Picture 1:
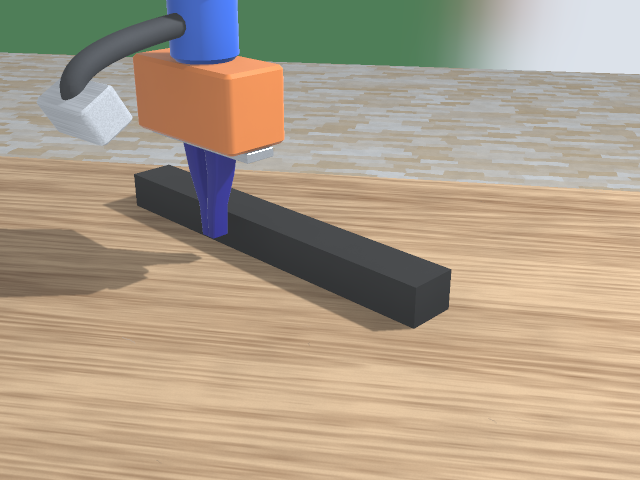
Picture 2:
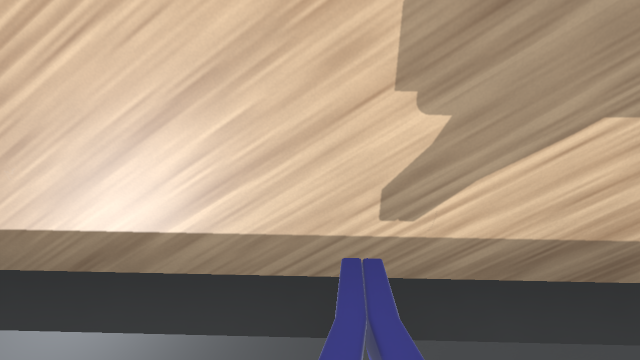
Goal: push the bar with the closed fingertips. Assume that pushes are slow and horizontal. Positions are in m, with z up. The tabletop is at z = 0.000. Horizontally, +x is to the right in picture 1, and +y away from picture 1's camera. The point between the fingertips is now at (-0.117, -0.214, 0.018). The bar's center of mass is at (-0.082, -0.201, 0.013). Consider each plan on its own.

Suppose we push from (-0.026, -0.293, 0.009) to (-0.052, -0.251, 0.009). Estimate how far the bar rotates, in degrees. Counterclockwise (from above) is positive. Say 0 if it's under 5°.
0

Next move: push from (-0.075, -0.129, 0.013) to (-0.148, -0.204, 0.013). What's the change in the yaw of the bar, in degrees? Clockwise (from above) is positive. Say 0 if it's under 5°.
-28

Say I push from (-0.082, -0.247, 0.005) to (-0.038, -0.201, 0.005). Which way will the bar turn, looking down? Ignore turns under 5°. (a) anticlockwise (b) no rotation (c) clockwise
a

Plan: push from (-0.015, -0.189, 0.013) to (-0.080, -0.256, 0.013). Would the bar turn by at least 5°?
Yes.

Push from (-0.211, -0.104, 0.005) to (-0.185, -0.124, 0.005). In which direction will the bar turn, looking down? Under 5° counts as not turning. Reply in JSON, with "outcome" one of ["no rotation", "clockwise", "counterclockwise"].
{"outcome": "no rotation"}

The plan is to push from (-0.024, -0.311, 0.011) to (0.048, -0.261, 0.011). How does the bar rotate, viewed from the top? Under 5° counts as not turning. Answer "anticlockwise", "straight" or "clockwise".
anticlockwise

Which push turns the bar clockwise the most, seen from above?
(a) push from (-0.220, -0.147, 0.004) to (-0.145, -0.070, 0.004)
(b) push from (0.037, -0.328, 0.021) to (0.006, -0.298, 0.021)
(a)

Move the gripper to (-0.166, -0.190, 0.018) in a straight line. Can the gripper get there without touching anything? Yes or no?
Yes

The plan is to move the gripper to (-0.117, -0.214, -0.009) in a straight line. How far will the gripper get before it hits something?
About 0.019 m

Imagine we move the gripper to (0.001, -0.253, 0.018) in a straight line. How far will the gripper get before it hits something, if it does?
About 0.027 m
